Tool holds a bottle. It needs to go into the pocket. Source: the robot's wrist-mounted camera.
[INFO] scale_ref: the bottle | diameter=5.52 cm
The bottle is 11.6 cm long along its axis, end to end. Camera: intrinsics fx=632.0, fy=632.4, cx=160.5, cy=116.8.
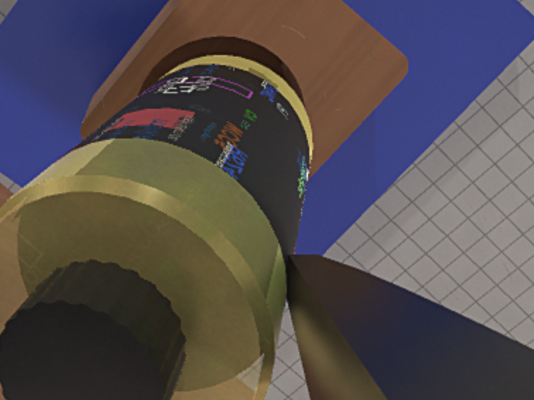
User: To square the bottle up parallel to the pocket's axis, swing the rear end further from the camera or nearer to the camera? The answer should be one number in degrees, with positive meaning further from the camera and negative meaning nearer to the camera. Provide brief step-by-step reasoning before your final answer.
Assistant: Leading end at [223, 139]
50 mm back along its center line: [185, 203]
If it were straight, that would be at [243, 207]
The difference has a component of 15.6 px nearer to the camera
At about 3.78 px/mm, that's 15.6 / 3.78 = 4.1 mm
Its rear end leans asin(4.1 / 50) = 5° that way, so its leading end points further from the camera
Answer: +5
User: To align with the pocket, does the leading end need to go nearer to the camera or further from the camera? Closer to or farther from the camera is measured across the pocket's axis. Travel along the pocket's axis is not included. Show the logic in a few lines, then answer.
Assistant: Leading end at [223, 139], pocket at [219, 121]
Gap along the axis ≈ 14.0 mm
Pushed straight in, it lands at [219, 126]
Its miss has a component of 4.8 px further from the camera
Scale that way ≈ 2.82 px/mm
Offset = 4.8 / 2.82 = 1.7 mm
Answer: nearer
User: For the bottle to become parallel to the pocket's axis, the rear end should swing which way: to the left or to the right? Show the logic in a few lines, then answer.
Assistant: Leading end at [223, 139]
50 mm back along its center line: [185, 203]
If it were straight, that would be at [243, 207]
The difference has a component of 55.2 px to the left
At about 4.13 px/mm, that's 55.2 / 4.13 = 13.4 mm
Its rear end leans asin(13.4 / 50) = 16° that way, so its leading end points to the right
Answer: right
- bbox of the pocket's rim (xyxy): [133, 36, 305, 200]
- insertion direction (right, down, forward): [0.00, -0.29, 0.96]
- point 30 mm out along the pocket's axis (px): [228, 152]
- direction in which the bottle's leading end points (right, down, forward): [0.28, -0.28, 0.92]
